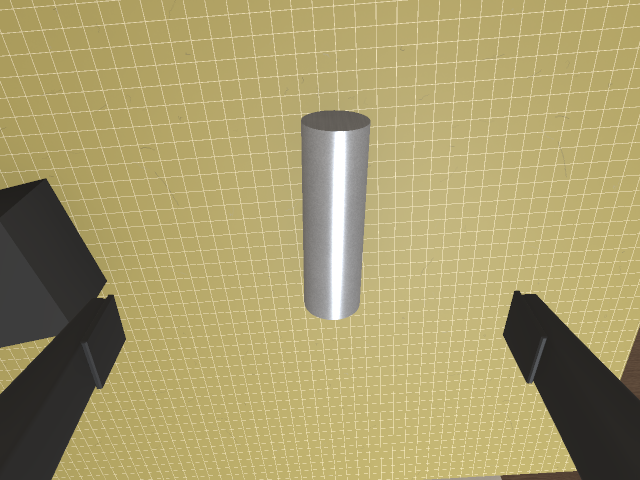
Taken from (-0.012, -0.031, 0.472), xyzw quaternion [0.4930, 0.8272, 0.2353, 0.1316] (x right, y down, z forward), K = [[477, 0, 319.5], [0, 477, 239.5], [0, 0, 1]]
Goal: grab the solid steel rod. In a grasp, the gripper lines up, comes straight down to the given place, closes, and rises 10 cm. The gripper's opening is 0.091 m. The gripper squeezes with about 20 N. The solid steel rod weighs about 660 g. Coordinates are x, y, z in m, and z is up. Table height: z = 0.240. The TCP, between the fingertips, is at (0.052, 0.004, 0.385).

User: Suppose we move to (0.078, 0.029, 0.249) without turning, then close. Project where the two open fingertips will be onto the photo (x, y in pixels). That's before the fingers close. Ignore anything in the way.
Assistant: (244, 194) and (420, 193)

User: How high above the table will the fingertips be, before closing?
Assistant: 0.009 m

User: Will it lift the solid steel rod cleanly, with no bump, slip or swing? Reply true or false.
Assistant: true

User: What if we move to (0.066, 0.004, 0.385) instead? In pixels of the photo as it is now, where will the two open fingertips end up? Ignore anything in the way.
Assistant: (104, 354) and (471, 350)

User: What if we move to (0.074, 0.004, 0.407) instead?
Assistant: (56, 452) and (476, 447)

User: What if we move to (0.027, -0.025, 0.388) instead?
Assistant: (0, 181) and (479, 178)

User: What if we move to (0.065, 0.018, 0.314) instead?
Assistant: (212, 229) and (451, 228)

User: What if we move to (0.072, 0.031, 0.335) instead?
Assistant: (227, 289) and (481, 286)

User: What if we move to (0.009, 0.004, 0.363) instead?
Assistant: (206, 129) and (594, 126)

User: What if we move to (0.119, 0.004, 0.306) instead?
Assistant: (137, 302) and (345, 300)
